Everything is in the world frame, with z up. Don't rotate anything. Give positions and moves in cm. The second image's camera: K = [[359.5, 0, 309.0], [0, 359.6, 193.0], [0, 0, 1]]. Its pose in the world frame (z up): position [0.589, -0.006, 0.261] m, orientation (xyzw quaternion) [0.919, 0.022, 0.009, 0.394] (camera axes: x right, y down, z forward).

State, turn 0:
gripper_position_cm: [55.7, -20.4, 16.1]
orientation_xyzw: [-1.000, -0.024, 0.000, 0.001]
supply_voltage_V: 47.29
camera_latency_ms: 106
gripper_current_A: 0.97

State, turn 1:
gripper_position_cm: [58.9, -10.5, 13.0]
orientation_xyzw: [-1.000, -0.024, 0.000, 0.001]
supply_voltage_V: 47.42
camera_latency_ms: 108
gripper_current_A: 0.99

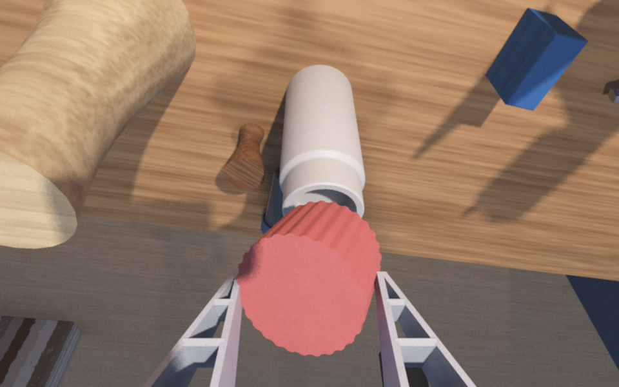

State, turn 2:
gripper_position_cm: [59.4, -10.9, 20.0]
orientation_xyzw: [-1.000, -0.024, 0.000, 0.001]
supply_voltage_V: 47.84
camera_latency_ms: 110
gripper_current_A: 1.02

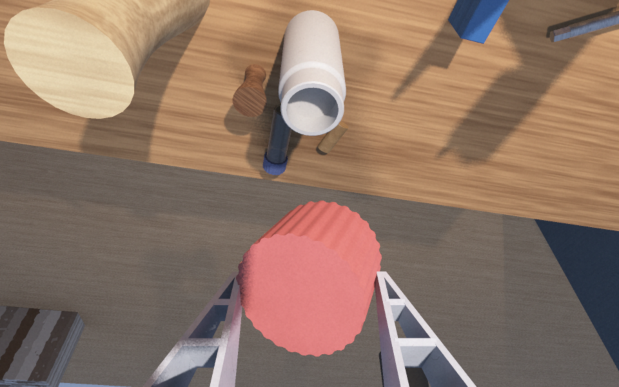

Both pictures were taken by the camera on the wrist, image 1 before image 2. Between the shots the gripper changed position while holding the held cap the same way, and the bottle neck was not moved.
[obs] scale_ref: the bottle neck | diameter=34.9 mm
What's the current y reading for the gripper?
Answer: -10.9 cm
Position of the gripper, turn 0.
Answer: [55.7, -20.4, 16.1]
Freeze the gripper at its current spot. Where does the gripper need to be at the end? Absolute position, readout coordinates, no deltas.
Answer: [59.4, -10.9, 20.0]
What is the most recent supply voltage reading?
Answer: 47.84 V
